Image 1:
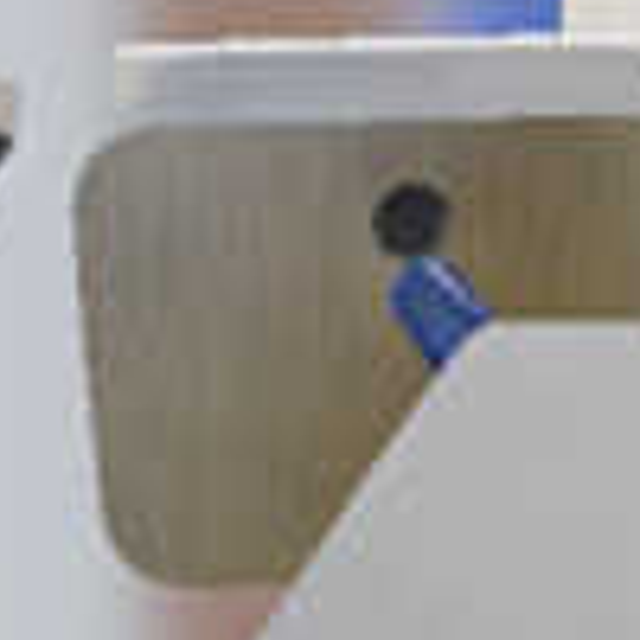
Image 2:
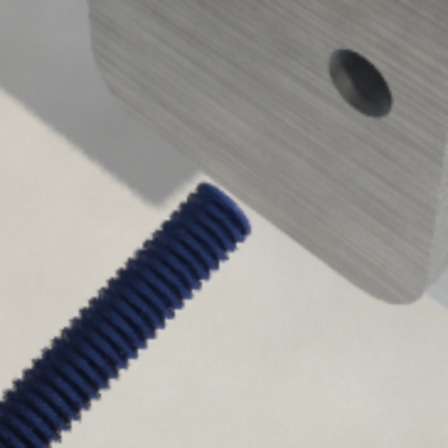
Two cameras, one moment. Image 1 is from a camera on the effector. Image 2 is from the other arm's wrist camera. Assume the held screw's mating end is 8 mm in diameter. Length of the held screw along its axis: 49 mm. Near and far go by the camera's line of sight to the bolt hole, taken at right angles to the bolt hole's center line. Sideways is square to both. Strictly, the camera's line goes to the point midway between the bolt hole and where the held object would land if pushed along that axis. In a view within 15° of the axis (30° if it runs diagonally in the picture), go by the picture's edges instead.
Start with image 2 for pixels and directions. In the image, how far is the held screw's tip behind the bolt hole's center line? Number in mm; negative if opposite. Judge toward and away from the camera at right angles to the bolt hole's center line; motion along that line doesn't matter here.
0.5

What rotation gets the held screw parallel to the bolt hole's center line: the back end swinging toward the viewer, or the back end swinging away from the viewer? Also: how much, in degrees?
11° toward
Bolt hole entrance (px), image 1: (413, 223)
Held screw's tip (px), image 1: (426, 292)
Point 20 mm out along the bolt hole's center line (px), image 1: (419, 281)
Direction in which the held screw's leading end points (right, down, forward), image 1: [-0.32, -0.32, 0.89]
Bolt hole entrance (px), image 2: (359, 83)
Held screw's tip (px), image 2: (226, 207)
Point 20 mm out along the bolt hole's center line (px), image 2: (247, 185)
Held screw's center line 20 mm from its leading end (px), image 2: (98, 344)
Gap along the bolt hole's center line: 23.5 mm
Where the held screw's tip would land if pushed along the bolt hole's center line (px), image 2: (359, 86)
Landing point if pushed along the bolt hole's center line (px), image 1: (417, 223)

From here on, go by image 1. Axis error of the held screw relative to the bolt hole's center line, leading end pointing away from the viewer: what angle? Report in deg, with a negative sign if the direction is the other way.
-2
